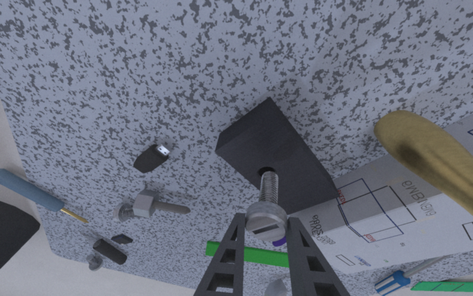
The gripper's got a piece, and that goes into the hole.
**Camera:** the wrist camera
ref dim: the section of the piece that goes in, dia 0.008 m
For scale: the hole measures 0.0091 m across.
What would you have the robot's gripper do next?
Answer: Swing the piece's back end 7.4° right and 8.4° farther from the camera, pivoting on its tip. Shift the piece 1.5 mm left and 6.9 mm farther from the camera. Then guide it straight in.
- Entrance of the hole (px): x=266, y=173
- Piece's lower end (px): x=270, y=177
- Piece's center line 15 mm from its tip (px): x=267, y=200
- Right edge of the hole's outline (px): x=275, y=173
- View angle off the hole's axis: 46.3°
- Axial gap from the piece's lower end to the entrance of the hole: 9.0 mm
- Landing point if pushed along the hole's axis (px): x=268, y=164
